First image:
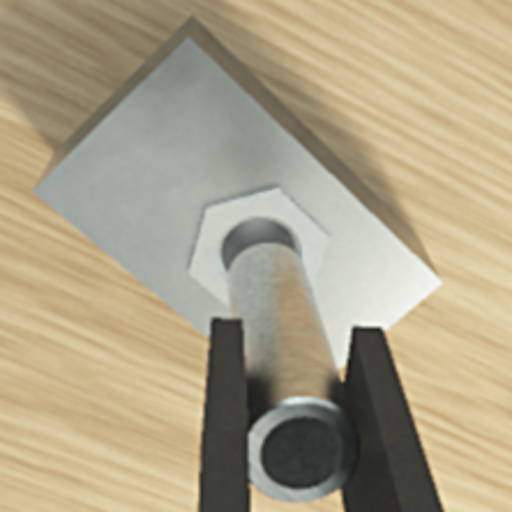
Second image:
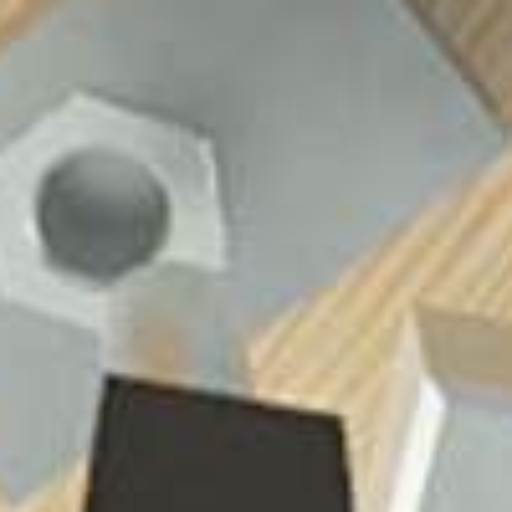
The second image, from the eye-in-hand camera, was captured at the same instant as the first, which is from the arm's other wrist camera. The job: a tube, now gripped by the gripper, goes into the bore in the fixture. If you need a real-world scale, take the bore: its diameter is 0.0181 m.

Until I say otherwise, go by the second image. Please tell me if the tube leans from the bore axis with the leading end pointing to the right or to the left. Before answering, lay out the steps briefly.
Leading end at (169, 323)
10 mm back along its center line: (175, 362)
If it were straight, that would be at (166, 359)
The difference has a component of 9.4 px to the right
At about 9.07 px/mm, that's 9.4 / 9.07 = 1.0 mm
Its tail end leans asin(1.0 / 10) = 6° that way, so its leading end points to the left
=> Left
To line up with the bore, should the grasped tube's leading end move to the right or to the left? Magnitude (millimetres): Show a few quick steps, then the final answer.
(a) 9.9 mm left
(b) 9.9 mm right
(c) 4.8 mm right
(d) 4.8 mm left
Leading end at (169, 323), bore at (102, 219)
Gap along the axis ≈ 30.7 mm
Pushed straight in, it lands at (177, 230)
Its miss has a component of 76.0 px to the right
Scale that way ≈ 7.67 px/mm
Offset = 76.0 / 7.67 = 9.9 mm
=> a
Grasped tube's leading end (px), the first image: (267, 281)
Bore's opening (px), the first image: (258, 255)
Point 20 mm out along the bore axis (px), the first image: (262, 297)
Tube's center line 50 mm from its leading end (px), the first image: (294, 420)
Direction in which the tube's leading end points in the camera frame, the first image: [-0.08, -0.25, 0.97]
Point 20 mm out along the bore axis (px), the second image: (91, 276)
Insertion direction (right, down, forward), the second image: [-0.01, -0.34, 0.94]
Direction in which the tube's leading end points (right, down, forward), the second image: [-0.11, -0.37, 0.92]
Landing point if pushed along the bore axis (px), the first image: (260, 217)
